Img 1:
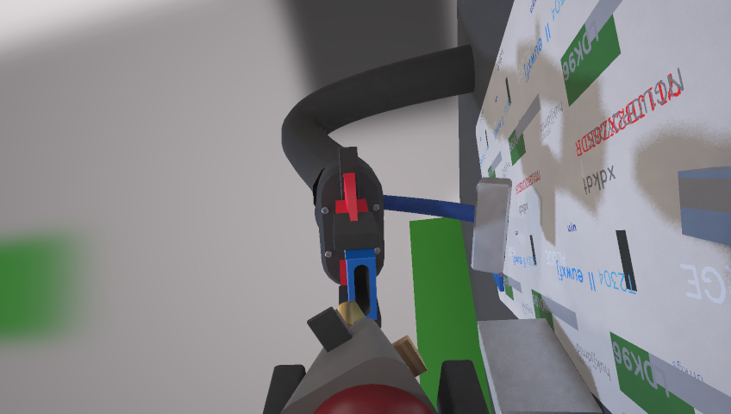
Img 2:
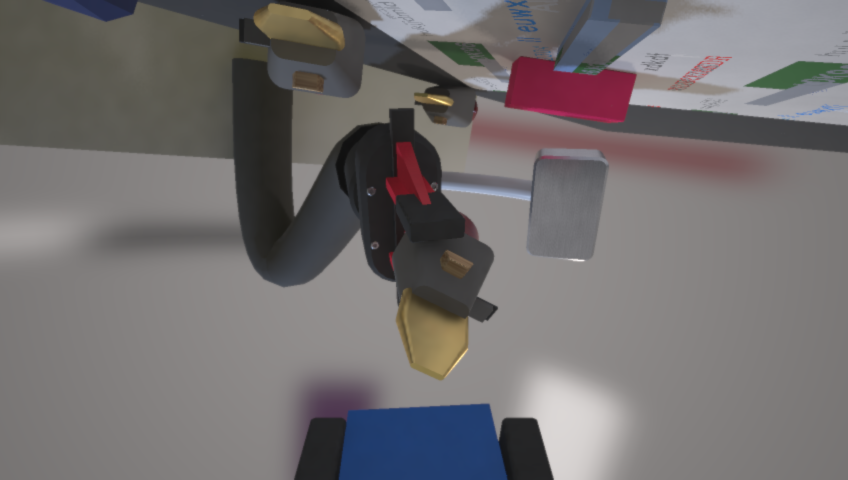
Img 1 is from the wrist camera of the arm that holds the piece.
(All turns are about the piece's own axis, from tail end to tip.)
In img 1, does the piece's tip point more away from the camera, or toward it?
Away

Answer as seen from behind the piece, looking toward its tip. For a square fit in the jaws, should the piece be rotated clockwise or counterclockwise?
Clockwise

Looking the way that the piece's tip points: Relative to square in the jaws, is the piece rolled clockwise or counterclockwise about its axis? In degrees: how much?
Counterclockwise, 28.5 deg

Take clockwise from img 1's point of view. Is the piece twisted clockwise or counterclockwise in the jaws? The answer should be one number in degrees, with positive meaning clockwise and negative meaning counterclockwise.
-28.5
